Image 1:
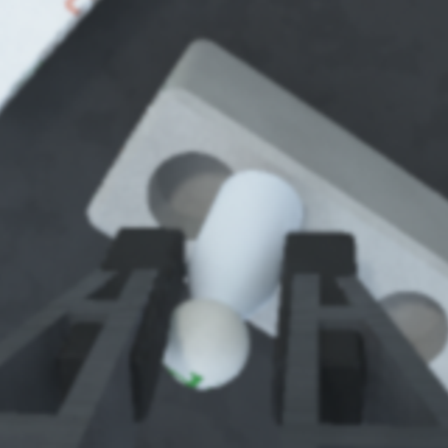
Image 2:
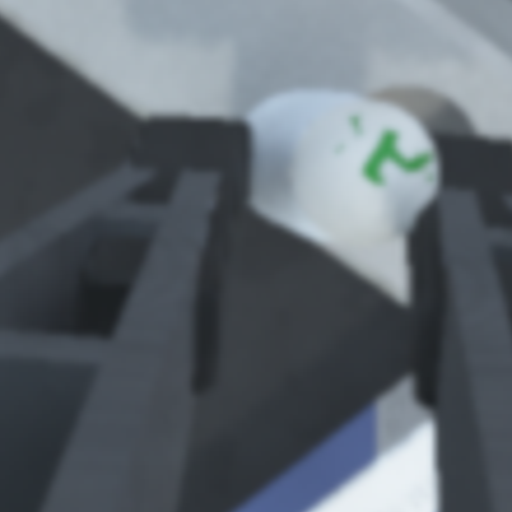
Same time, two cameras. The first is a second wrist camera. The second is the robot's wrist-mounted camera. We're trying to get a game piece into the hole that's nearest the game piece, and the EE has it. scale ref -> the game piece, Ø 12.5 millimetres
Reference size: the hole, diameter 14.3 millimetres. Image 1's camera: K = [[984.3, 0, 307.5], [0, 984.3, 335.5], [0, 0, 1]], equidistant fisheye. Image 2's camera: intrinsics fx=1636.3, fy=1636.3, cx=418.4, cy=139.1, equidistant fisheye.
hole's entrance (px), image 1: (194, 197)
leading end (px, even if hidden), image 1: (261, 203)
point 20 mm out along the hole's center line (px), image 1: (175, 252)
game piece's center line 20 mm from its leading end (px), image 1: (222, 298)
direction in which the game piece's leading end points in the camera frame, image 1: [0.22, -0.71, 0.67]
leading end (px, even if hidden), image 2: (298, 158)
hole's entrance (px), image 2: (406, 157)
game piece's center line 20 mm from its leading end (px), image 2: (342, 168)
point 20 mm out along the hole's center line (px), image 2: (411, 237)
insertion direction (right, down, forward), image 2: [-0.03, -0.32, 0.95]
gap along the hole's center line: 2.2 mm
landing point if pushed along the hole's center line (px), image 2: (299, 150)
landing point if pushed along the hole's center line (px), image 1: (262, 198)
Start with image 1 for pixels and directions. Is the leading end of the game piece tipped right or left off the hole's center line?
right
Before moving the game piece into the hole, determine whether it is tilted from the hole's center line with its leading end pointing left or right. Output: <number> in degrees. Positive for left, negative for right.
-7
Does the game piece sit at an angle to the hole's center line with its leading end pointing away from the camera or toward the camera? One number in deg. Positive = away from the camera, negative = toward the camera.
-20
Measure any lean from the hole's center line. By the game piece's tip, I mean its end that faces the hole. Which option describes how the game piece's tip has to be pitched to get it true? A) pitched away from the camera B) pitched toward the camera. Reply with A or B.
A
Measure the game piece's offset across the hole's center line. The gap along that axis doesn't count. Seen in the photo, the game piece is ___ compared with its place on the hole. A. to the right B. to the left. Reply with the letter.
A
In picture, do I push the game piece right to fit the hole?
No
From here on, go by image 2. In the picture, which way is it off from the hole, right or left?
left
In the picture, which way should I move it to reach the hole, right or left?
right
